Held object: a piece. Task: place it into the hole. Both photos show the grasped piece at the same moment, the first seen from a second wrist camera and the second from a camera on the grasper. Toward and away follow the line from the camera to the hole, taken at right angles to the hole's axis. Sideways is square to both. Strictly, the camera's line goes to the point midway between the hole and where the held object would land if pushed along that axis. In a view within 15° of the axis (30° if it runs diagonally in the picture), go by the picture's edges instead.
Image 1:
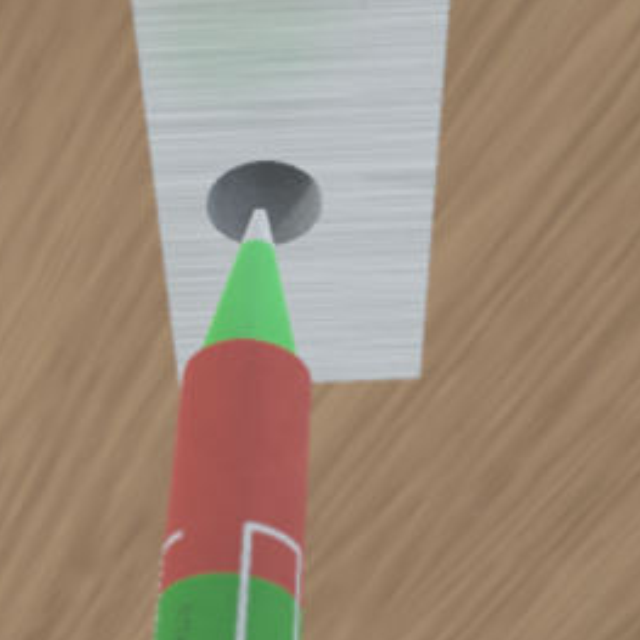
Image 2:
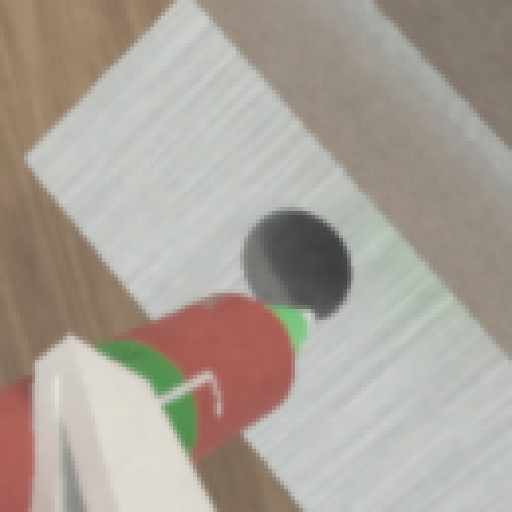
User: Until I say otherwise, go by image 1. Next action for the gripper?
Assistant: Swing the piece's back end 4.1° right, pivoting on its leading end. Shift the piece 5.5 mm to the far side. Then slide it straight in.
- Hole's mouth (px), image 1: (264, 204)
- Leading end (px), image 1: (259, 213)
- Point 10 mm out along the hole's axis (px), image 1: (266, 271)
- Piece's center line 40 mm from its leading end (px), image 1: (235, 534)
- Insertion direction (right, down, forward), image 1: [0.00, -0.81, 0.59]
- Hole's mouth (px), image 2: (296, 266)
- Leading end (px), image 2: (308, 316)
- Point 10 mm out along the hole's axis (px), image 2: (260, 283)
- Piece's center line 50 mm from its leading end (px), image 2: (118, 418)
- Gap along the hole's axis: 6.9 mm
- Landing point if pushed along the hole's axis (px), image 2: (332, 303)
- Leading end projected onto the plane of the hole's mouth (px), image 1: (258, 167)
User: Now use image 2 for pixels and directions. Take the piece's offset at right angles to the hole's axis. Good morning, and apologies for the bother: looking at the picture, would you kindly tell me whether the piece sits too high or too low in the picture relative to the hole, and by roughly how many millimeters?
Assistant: Too low, by 5.2 mm
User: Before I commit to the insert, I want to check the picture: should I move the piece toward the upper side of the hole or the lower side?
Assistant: Move it toward the upper side in the picture.
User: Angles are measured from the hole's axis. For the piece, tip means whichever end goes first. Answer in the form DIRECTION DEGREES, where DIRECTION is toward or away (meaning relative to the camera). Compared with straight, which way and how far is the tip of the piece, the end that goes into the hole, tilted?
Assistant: away 4.1
